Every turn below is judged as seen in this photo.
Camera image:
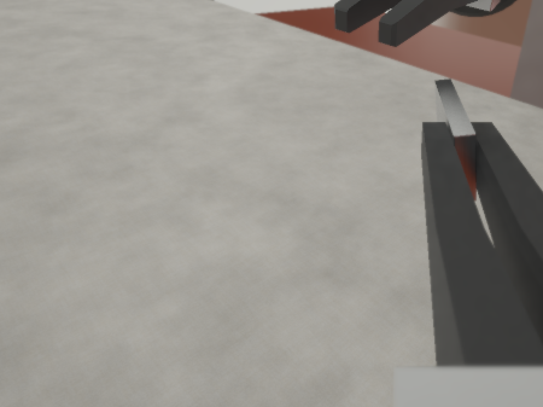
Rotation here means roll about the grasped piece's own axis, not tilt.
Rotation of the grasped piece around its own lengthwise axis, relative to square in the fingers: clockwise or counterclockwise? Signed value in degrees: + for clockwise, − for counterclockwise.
-6
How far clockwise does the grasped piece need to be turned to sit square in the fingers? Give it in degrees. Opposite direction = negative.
6
